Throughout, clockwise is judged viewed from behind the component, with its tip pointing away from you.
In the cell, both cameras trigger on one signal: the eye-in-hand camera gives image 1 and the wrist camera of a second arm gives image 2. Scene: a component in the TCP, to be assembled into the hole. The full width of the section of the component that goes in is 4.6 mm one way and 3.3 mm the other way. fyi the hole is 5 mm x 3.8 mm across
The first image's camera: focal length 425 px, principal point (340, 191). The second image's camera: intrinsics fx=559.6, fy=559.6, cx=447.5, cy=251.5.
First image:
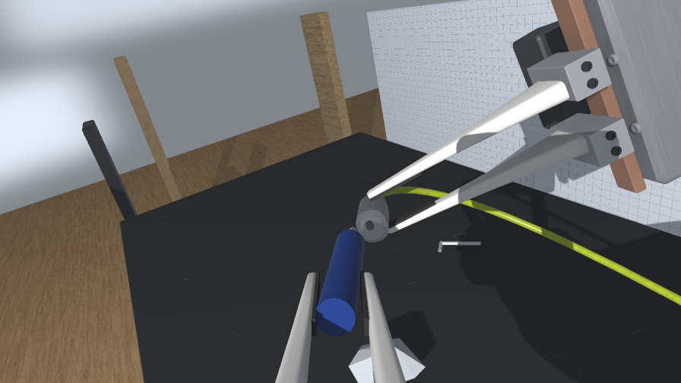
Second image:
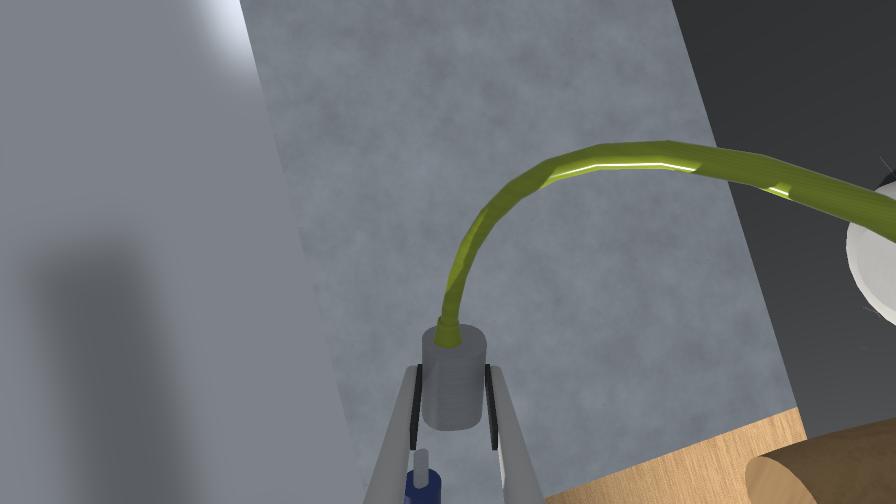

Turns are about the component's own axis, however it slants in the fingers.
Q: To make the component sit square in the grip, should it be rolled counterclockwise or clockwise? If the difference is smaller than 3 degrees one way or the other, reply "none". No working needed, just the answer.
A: none
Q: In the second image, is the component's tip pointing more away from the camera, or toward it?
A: Toward
